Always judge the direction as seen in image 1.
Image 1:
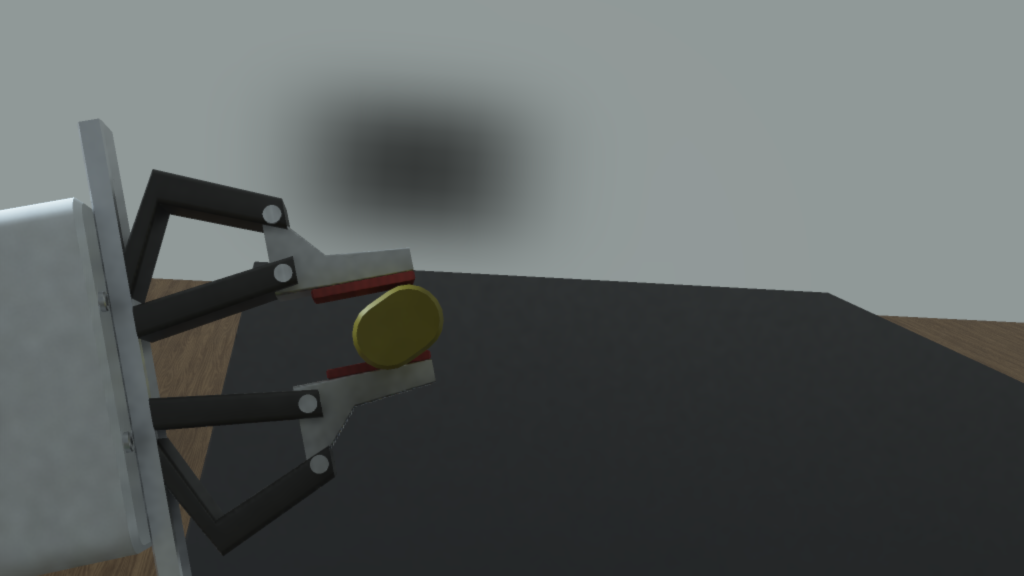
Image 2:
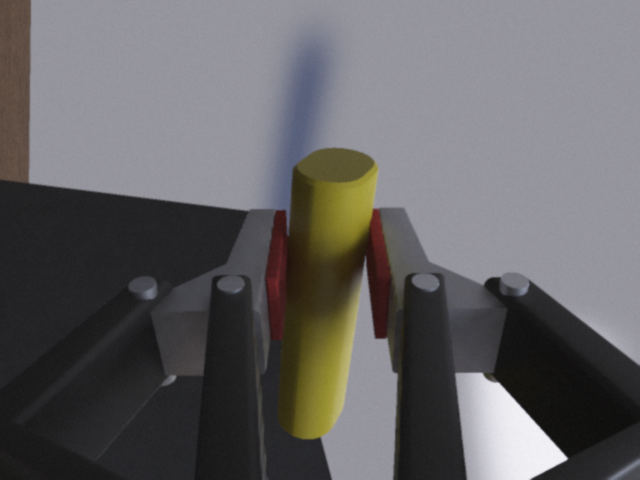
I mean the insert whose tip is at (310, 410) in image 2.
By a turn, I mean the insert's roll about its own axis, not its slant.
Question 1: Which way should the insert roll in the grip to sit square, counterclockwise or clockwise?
Clockwise
